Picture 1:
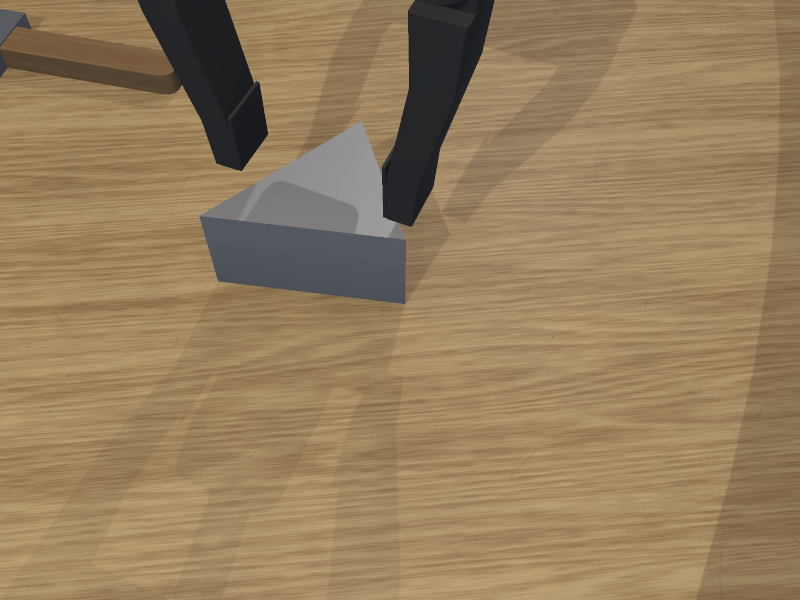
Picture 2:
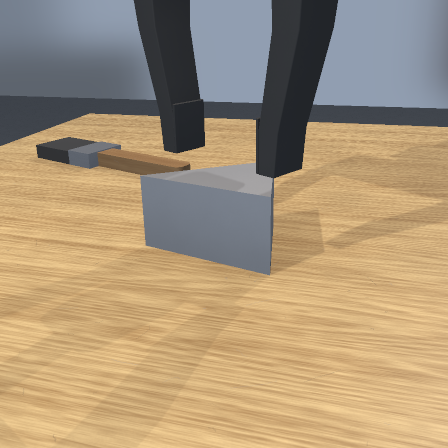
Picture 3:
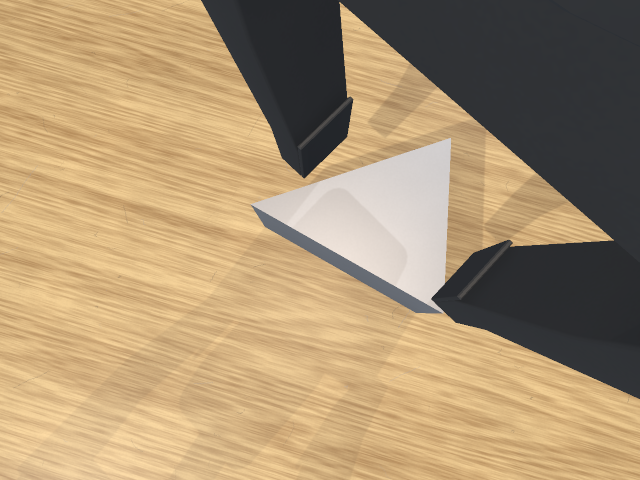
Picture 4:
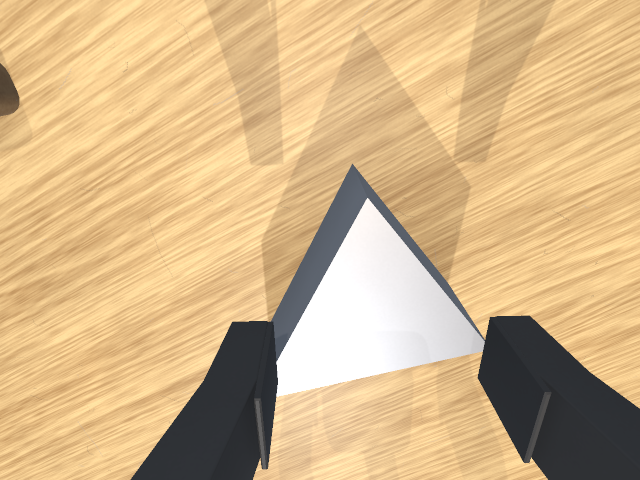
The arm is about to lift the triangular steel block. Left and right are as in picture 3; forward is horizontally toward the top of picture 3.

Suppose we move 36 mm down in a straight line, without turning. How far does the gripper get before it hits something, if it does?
About 10 mm
